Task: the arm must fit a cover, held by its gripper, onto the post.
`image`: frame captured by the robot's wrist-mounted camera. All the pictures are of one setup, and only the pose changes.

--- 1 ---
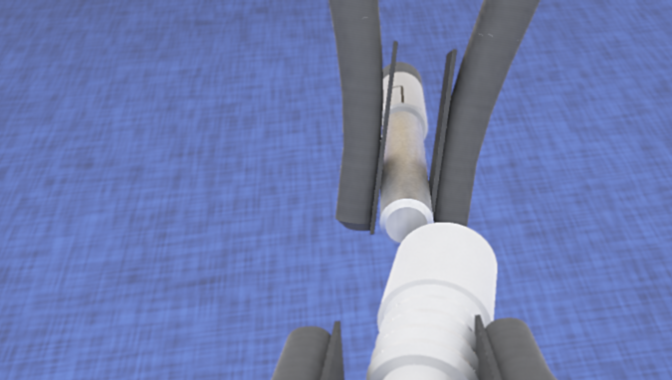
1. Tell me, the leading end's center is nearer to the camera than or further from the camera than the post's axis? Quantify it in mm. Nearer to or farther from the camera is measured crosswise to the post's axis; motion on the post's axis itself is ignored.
8 mm further
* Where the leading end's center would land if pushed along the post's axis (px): x=444, y=257
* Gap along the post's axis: 3 mm

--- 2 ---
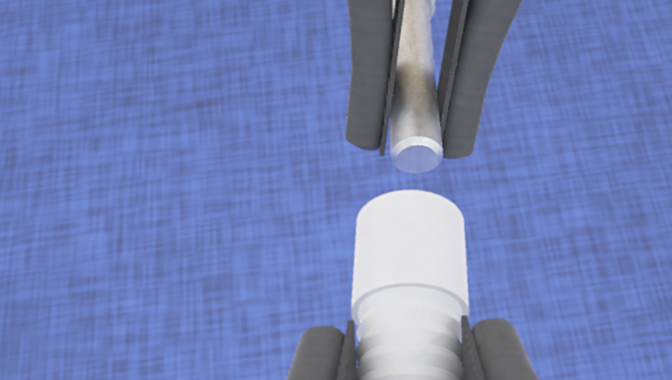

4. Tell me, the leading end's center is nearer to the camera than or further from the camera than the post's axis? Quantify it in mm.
0 mm
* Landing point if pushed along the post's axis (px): x=407, y=160
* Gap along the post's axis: 17 mm

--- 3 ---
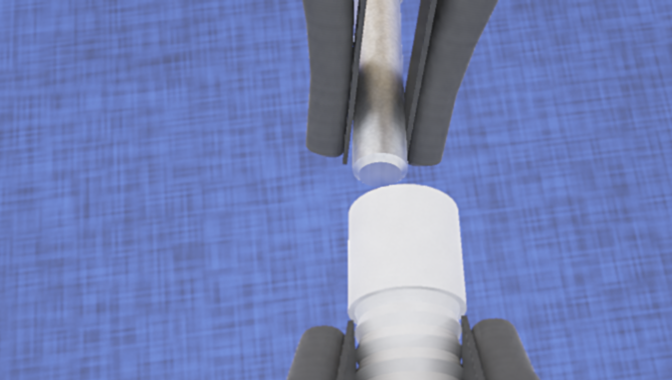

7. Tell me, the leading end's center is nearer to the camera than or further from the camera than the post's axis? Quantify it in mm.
0 mm
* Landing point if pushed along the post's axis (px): x=401, y=174
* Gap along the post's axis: 9 mm

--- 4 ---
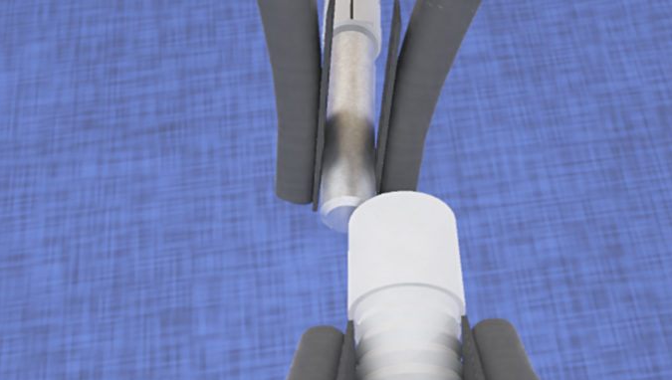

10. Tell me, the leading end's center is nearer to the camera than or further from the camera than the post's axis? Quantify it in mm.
1 mm further
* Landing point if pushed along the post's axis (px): x=402, y=222
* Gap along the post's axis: 1 mm

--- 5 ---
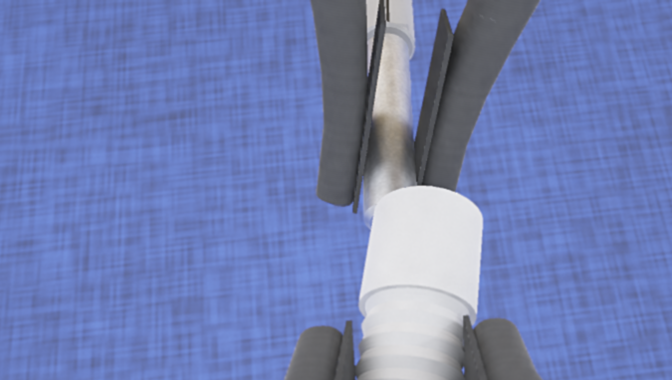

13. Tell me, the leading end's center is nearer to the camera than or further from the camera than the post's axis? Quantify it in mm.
4 mm nearer
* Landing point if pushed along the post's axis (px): x=427, y=209
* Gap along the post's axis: 2 mm

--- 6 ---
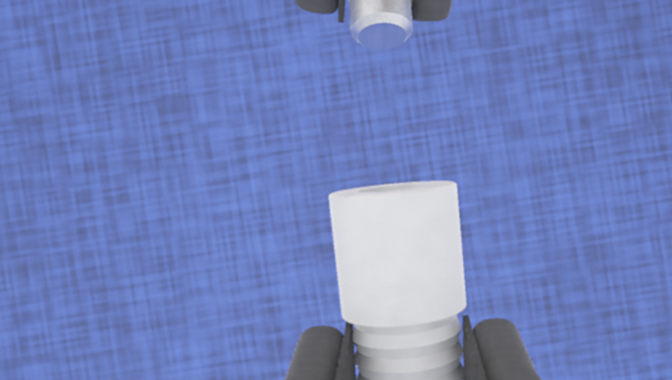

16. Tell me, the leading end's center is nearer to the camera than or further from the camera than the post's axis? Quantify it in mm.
1 mm nearer
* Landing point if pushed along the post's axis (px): x=381, y=31
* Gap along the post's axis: 28 mm
